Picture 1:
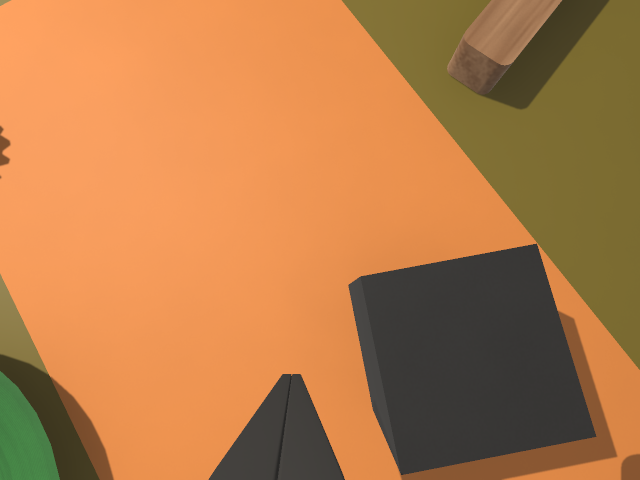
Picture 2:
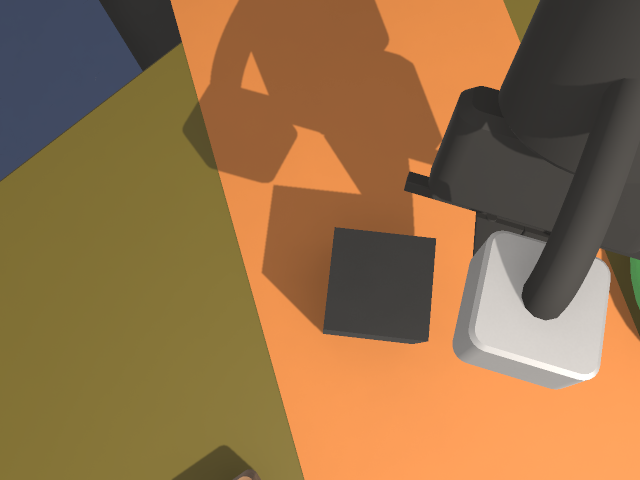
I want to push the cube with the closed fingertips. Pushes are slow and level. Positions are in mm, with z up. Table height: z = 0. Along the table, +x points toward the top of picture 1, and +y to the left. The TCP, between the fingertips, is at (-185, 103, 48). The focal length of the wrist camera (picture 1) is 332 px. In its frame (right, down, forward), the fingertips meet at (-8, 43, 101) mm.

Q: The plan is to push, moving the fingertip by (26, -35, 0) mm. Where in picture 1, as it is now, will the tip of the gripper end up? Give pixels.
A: (405, 293)

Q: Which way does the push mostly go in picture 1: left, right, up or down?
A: right

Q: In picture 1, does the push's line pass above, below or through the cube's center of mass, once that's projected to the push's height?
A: Above it

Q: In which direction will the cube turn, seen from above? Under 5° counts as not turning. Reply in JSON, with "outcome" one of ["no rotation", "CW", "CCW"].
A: {"outcome": "CW"}
